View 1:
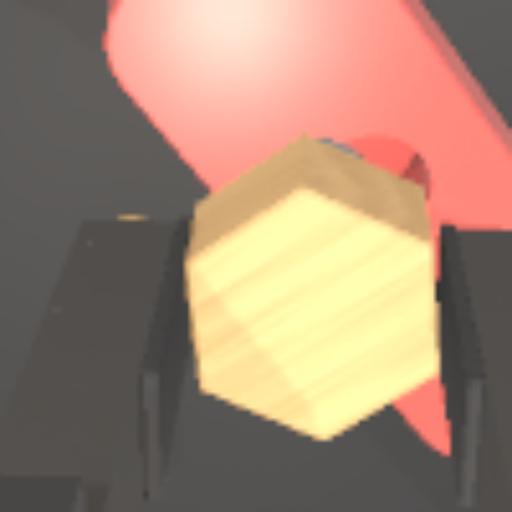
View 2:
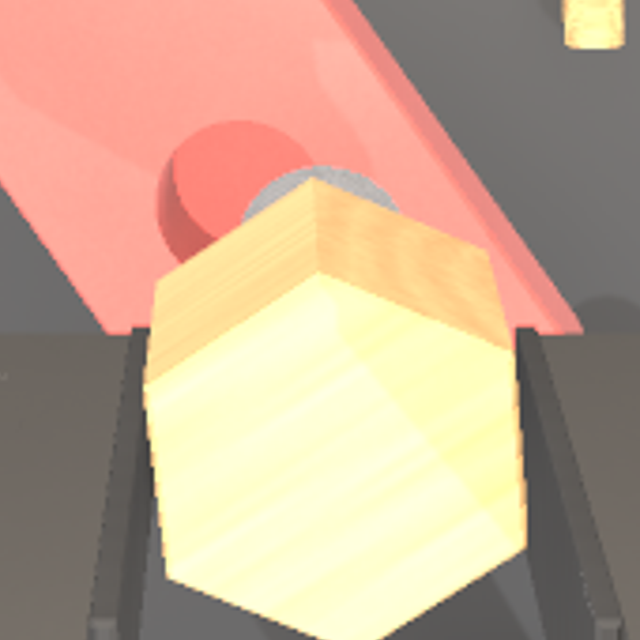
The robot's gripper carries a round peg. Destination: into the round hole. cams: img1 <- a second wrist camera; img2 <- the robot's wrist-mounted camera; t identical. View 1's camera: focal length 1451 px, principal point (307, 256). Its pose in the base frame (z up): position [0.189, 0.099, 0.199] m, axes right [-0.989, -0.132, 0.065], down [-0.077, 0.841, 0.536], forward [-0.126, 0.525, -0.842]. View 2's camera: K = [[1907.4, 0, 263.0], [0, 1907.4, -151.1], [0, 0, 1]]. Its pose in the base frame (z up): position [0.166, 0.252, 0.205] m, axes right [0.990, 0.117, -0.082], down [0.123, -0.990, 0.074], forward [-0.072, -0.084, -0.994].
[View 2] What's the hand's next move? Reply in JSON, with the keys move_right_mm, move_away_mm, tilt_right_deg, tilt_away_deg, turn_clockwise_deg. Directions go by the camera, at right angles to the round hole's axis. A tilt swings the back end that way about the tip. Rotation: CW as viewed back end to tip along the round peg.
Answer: {"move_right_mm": -8.6, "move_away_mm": 0.1, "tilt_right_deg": -7, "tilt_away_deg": -7, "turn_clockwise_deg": 0}
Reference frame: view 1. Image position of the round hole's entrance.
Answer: (372, 188)
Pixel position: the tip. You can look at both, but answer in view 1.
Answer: (316, 188)
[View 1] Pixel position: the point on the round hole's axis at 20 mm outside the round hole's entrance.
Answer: (387, 263)
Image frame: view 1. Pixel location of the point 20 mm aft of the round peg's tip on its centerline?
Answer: (315, 244)
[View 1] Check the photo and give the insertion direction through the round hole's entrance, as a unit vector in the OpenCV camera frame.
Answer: [-0.07, -0.54, 0.84]
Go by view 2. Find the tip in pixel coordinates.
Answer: (322, 237)
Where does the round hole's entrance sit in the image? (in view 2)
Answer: (240, 205)
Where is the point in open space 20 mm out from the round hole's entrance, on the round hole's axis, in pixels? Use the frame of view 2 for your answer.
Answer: (219, 263)
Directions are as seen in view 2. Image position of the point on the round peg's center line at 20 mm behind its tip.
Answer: (328, 333)
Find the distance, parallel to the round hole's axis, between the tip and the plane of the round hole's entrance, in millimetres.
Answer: 3.4 mm
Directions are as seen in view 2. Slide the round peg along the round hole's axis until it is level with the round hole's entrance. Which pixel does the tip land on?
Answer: (323, 228)
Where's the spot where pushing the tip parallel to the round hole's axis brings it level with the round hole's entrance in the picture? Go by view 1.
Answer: (315, 176)
